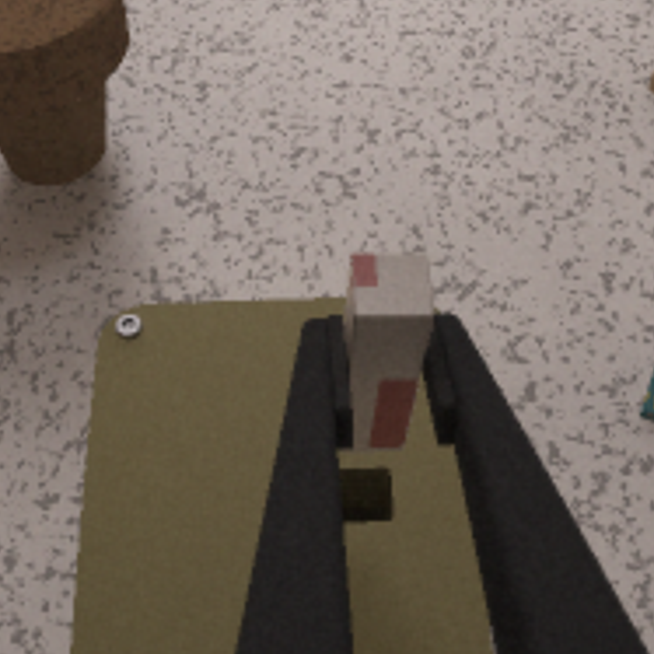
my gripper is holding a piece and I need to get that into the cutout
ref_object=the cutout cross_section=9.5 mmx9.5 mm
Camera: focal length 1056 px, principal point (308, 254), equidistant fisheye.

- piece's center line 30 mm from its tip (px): (390, 291)
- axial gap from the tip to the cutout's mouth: 0.026 m
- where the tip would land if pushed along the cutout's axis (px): (363, 511)
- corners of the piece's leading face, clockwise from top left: (335, 396), (399, 395), (404, 452), (338, 453)
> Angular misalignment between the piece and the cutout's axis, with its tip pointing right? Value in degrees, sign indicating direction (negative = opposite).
-3
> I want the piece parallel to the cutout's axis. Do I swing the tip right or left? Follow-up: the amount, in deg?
right, 3 deg
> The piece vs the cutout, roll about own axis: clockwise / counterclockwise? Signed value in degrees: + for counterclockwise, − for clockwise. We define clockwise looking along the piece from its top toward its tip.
0
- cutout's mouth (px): (362, 494)
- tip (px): (369, 424)
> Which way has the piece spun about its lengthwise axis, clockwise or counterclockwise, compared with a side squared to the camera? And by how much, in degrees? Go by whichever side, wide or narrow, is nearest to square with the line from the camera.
counterclockwise, 12 deg
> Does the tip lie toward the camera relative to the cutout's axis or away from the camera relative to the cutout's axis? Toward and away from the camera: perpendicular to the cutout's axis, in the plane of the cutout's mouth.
toward
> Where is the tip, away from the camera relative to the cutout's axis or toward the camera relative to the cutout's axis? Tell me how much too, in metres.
toward, 0.003 m
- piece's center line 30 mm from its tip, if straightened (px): (377, 284)
